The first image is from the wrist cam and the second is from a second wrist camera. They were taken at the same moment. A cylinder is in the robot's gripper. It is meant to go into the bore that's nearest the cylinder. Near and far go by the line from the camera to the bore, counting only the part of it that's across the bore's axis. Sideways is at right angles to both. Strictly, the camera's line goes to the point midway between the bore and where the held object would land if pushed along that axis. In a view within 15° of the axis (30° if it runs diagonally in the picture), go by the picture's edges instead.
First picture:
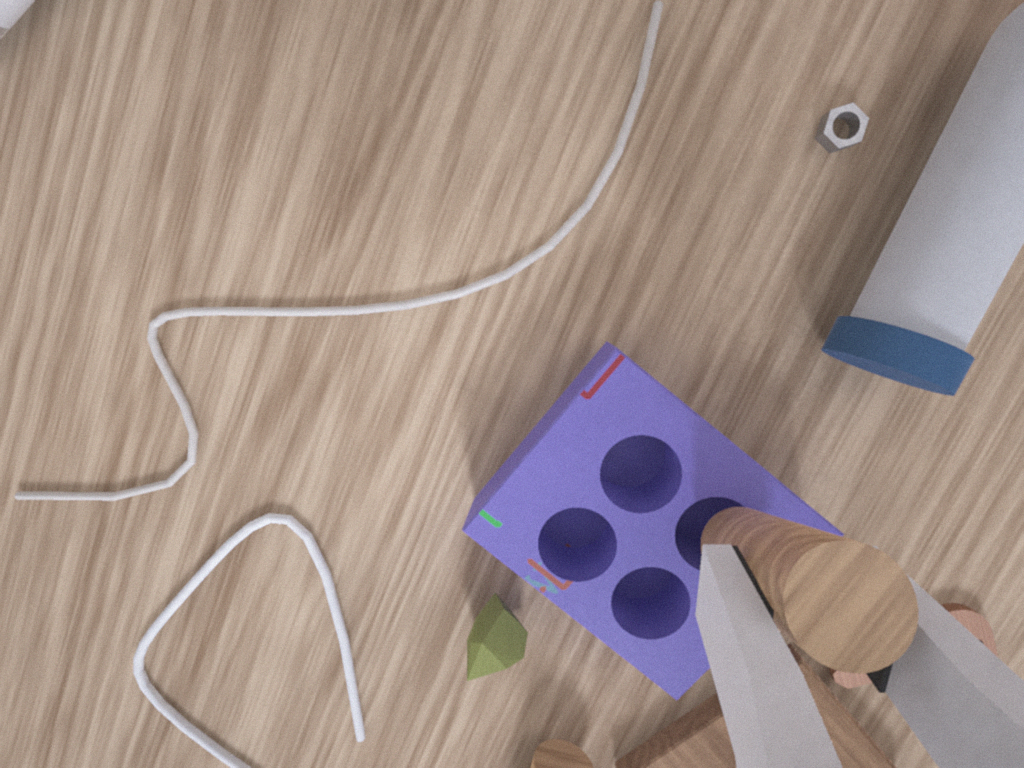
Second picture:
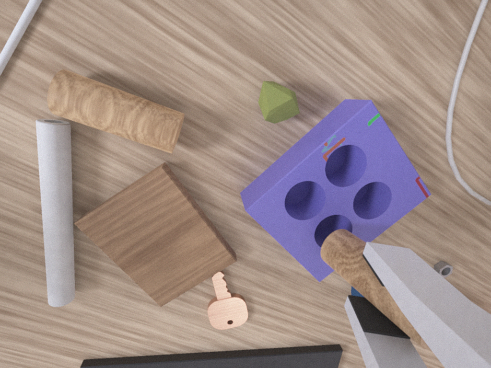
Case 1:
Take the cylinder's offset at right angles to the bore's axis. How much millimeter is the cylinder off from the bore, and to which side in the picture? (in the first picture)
4.2 mm to the right
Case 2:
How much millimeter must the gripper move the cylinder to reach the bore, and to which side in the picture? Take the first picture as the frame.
4.2 mm to the left
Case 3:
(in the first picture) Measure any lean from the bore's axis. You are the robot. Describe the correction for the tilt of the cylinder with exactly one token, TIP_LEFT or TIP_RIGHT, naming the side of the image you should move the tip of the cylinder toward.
TIP_LEFT
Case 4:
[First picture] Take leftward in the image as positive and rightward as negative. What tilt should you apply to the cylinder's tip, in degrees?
2°
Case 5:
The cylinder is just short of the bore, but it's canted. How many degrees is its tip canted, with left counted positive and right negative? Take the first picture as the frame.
-2°
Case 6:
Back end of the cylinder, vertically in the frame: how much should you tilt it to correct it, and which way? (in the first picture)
16°, down
